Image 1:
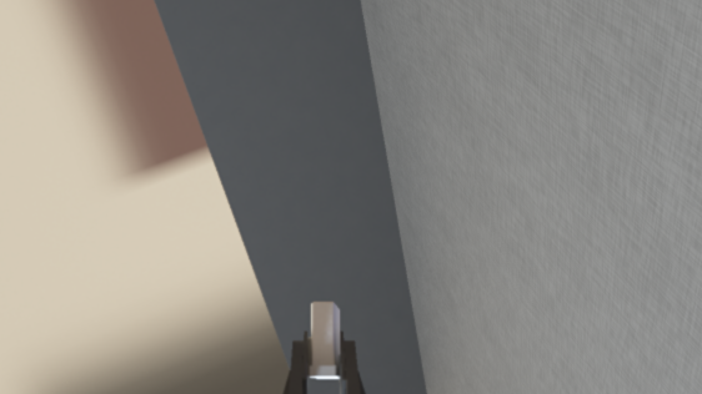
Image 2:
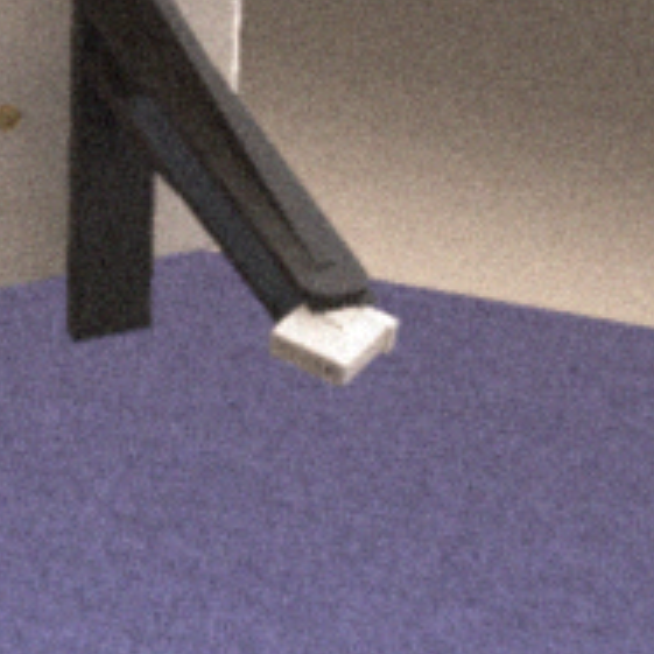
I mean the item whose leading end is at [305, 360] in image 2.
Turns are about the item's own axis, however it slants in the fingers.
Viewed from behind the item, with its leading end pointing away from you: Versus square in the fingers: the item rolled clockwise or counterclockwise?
Counterclockwise

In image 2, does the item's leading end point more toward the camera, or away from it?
Toward
